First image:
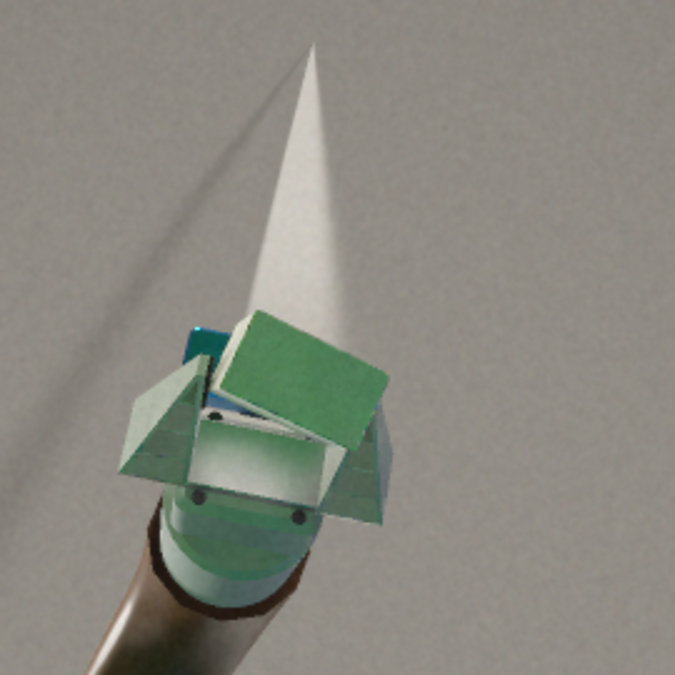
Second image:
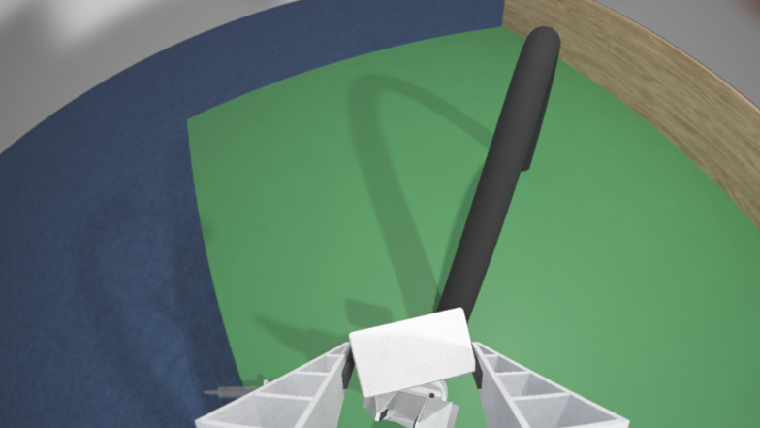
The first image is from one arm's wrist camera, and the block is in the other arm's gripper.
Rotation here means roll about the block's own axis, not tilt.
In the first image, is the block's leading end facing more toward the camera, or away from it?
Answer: toward
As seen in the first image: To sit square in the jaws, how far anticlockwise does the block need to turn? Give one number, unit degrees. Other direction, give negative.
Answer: 13
